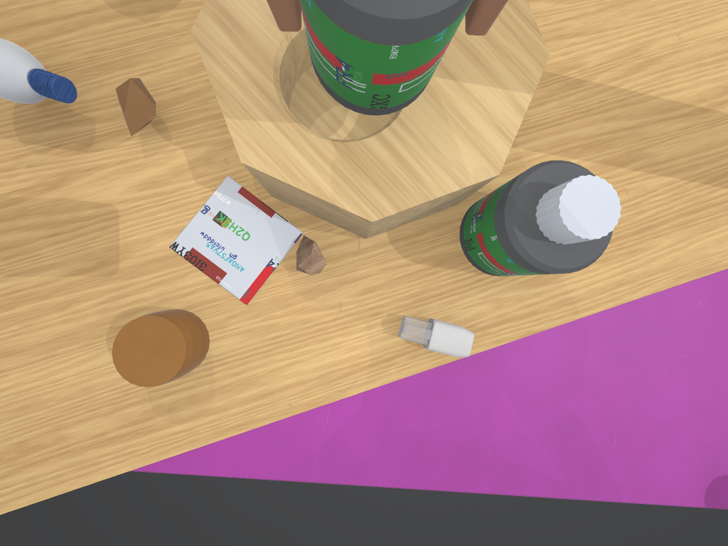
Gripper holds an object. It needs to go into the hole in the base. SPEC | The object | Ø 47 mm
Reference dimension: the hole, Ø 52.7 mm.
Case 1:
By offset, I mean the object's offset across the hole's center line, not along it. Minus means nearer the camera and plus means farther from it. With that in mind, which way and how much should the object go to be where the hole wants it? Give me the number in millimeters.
-0.9 mm

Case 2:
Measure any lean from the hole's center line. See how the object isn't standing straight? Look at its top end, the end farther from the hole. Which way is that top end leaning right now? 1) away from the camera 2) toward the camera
2

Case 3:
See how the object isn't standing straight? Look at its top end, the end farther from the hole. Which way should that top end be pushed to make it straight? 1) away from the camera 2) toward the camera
1

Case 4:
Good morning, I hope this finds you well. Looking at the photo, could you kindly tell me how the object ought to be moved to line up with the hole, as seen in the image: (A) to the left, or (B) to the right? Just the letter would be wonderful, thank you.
A

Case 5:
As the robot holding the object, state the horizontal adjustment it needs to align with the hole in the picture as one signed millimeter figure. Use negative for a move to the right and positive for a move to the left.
+11.6 mm
